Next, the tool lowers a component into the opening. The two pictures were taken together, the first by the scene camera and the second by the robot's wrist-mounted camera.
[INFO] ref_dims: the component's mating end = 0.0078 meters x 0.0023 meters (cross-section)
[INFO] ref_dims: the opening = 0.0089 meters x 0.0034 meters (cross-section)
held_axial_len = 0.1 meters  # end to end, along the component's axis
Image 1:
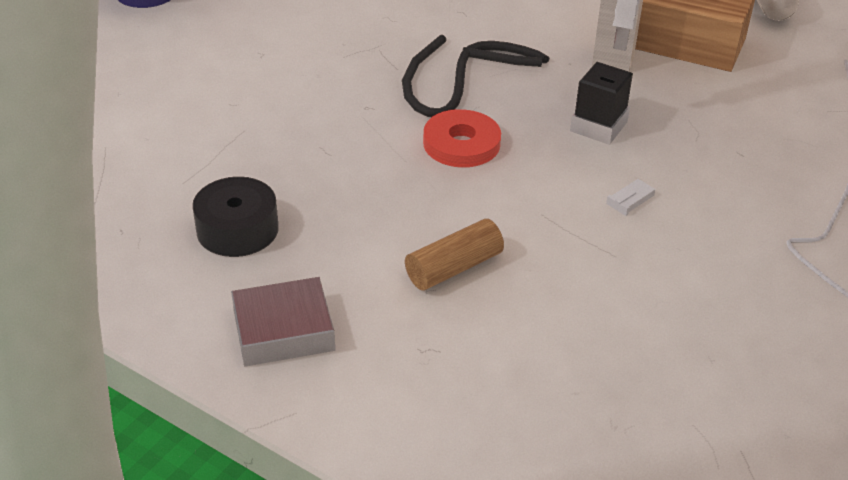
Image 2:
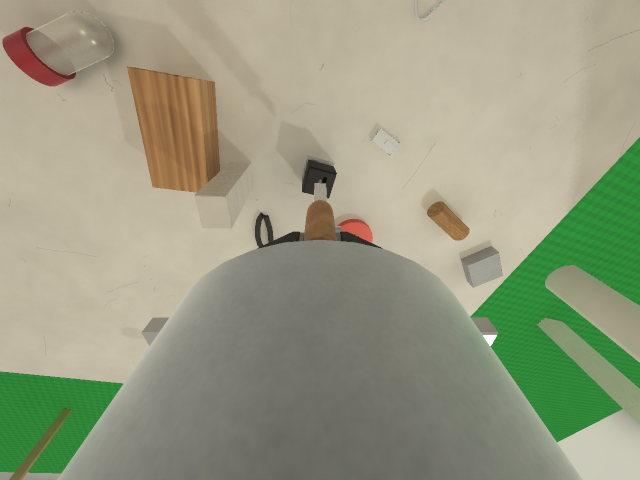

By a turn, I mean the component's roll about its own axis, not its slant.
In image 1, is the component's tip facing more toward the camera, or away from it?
Away
